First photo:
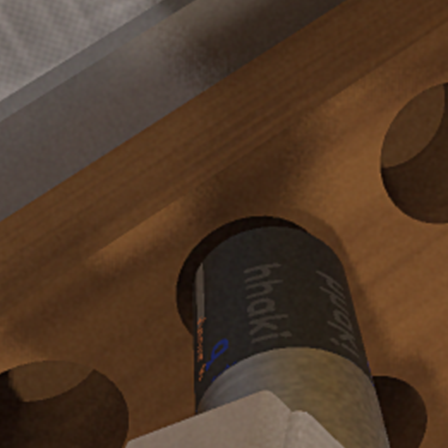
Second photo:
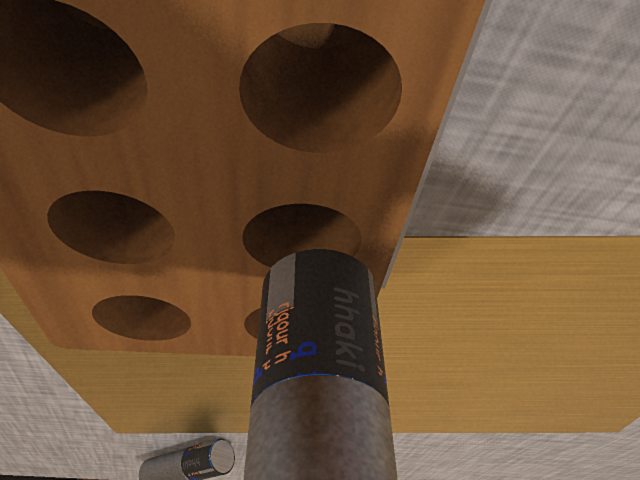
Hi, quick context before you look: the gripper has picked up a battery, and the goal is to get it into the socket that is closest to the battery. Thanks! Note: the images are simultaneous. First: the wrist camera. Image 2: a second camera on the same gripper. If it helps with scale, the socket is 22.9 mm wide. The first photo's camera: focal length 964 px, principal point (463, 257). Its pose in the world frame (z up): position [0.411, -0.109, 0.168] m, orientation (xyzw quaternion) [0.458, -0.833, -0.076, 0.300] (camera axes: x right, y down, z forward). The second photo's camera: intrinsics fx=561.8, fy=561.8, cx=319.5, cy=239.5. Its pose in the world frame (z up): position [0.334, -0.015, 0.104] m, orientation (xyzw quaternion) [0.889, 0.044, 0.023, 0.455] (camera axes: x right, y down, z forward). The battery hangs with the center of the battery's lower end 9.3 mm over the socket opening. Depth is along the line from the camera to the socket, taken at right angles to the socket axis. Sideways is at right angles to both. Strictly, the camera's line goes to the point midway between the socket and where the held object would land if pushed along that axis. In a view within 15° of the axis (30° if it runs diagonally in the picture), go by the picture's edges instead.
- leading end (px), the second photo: (319, 289)
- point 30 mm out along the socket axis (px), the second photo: (298, 392)
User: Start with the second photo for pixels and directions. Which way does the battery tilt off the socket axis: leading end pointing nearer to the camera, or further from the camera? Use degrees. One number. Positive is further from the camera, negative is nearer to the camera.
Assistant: 13
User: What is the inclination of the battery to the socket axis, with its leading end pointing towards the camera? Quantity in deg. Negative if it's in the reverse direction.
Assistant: -13
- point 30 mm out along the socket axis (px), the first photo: (317, 392)
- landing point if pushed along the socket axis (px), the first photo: (254, 263)
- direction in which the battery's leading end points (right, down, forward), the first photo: [-0.24, -0.53, 0.81]
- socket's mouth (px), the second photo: (302, 241)
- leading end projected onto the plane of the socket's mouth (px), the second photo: (319, 248)
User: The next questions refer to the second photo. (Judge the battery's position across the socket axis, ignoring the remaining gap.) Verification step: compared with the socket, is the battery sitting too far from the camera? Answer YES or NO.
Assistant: YES
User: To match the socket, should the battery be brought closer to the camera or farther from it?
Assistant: Closer
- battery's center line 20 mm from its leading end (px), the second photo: (319, 380)
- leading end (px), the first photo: (271, 290)
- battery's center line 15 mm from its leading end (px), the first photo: (280, 357)
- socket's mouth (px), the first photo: (254, 287)
